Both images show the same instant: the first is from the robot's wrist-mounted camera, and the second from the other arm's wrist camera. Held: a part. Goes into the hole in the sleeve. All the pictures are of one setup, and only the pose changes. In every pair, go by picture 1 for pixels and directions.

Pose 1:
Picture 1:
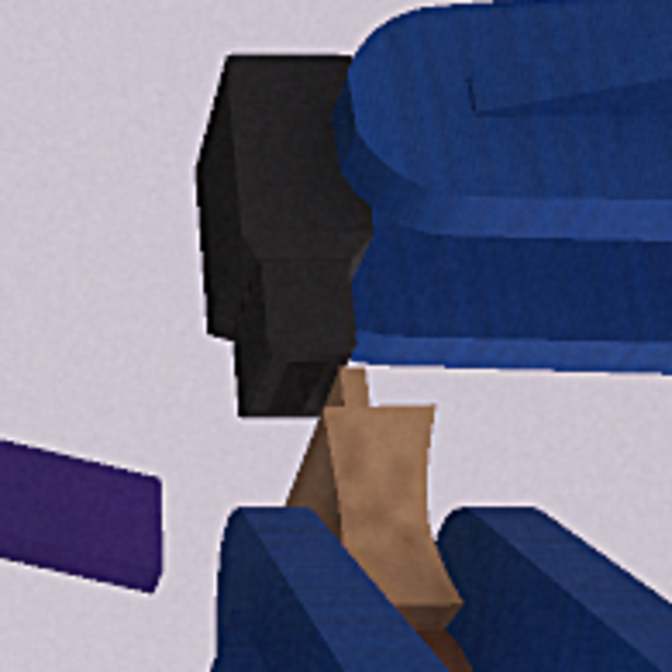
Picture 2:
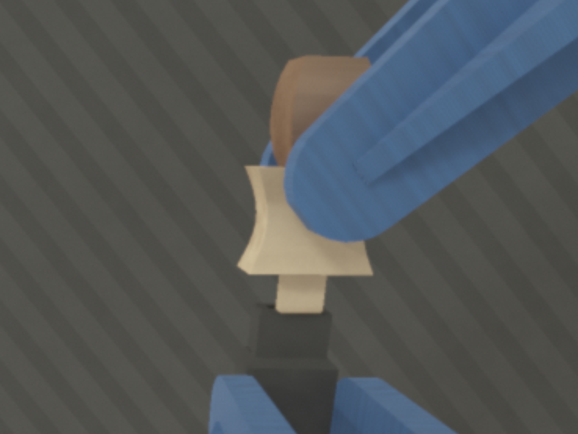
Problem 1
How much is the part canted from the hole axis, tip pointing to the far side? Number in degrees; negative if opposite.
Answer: 0
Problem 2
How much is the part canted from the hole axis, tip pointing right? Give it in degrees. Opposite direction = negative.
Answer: 0
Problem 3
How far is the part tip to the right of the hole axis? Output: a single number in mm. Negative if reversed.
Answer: 3.2
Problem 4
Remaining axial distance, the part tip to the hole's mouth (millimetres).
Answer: 0.2 mm

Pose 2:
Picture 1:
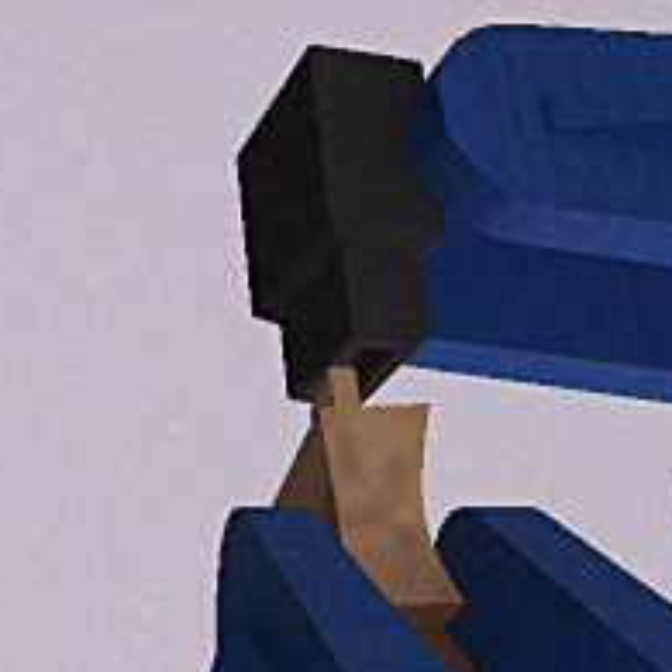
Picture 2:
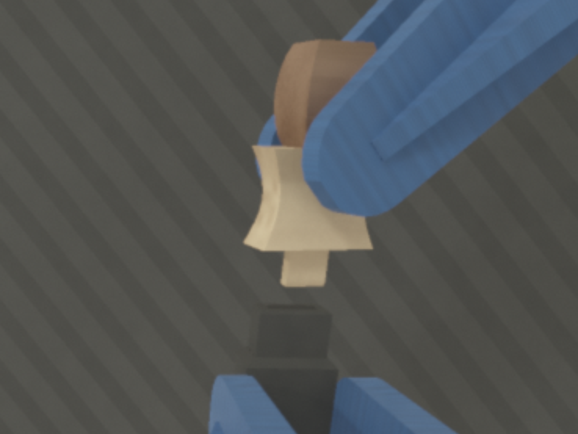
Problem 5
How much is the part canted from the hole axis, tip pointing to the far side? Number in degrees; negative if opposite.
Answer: -1
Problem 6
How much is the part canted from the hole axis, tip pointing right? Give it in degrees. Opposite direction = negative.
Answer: -2
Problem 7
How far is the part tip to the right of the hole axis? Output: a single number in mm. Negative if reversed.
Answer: -1.9
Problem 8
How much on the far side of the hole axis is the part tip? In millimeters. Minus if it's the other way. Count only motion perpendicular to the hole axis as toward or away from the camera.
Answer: -3.6
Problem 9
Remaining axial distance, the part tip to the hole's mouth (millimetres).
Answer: 2.7 mm

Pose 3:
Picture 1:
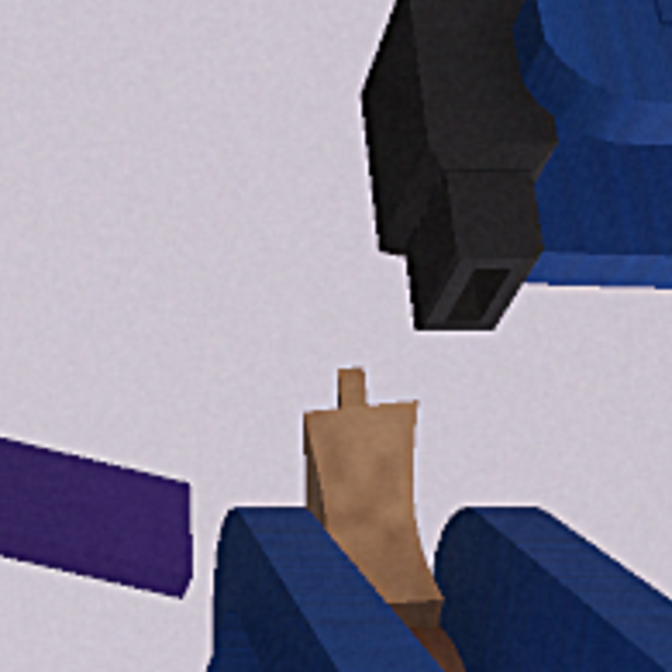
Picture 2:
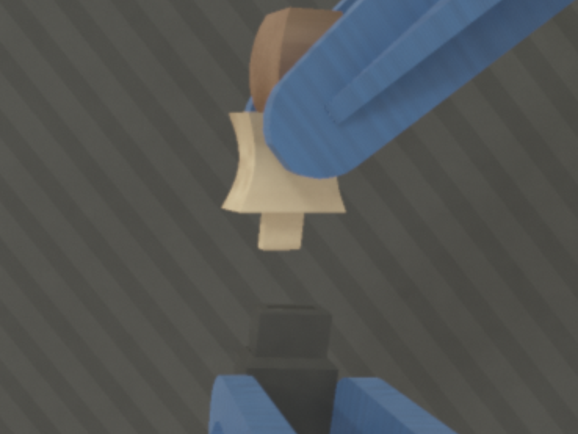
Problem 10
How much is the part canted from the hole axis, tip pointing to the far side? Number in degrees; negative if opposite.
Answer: 0
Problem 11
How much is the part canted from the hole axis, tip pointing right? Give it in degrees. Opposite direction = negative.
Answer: 0
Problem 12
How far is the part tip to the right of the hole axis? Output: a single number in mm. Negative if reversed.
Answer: -9.3
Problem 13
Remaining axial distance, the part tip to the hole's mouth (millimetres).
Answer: 7.2 mm

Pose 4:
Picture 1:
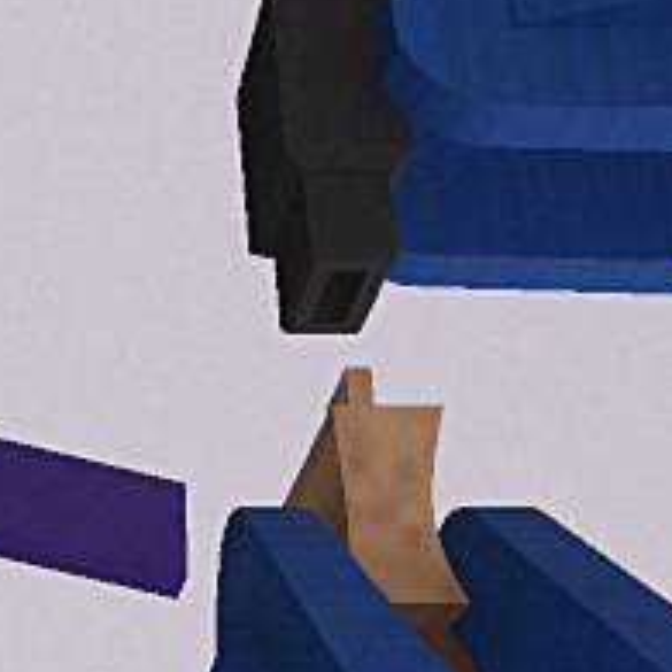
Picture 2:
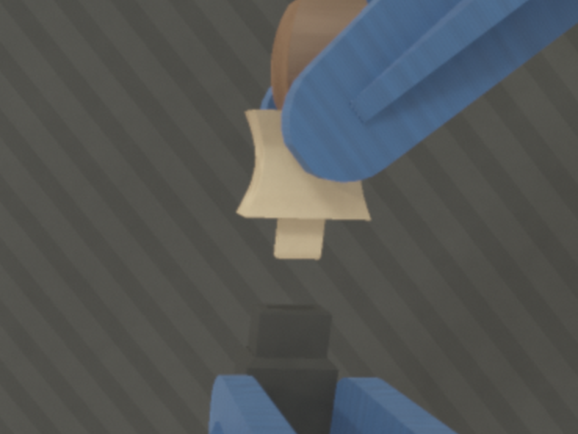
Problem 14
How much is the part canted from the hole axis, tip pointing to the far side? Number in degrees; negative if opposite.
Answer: 0
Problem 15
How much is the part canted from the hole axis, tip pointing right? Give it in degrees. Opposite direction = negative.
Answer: 0
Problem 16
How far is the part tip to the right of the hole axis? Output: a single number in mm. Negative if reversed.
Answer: 0.0
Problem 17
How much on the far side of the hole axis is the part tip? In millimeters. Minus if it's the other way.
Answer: 0.0
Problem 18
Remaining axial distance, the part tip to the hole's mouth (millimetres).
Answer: 7.2 mm

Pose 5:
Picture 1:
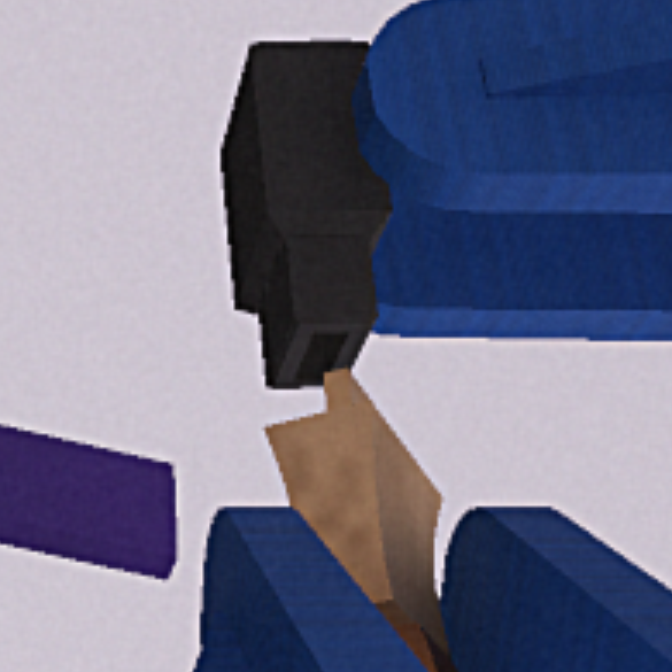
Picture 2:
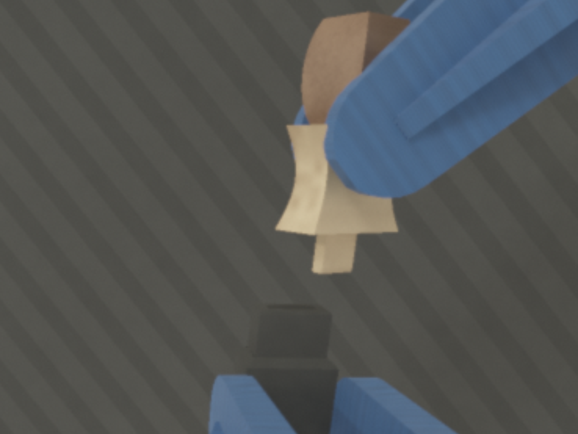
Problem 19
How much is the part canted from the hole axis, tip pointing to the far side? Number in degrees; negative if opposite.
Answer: 1
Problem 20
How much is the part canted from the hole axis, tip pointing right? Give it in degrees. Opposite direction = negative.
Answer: 1
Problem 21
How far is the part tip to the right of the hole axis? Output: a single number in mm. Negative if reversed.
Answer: 1.7
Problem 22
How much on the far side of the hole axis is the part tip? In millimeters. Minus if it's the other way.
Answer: -5.0
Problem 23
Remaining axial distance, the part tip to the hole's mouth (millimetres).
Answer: 5.4 mm

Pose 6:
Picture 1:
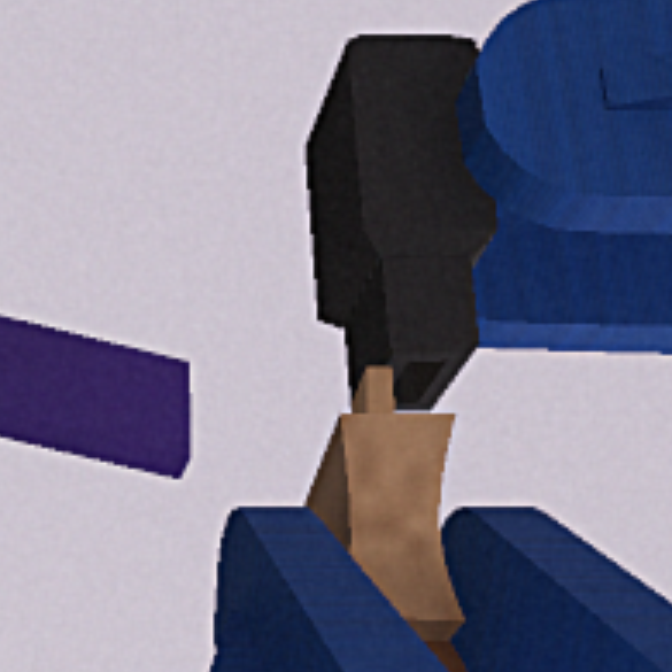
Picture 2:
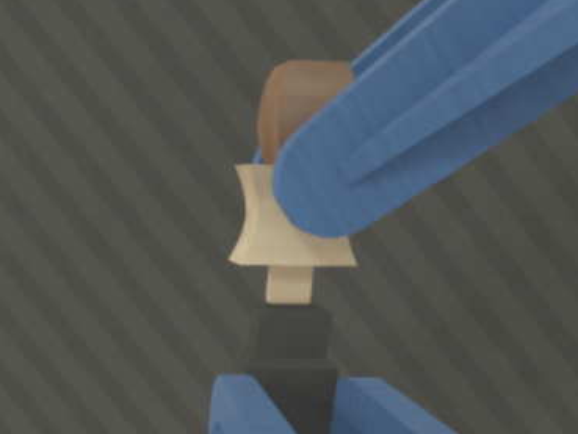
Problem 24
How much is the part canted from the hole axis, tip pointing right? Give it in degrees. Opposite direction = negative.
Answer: 3
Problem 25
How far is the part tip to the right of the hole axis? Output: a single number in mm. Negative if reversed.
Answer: -2.8
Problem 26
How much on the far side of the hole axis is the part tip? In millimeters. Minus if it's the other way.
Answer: -1.0
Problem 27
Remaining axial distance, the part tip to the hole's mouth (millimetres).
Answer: 0.2 mm
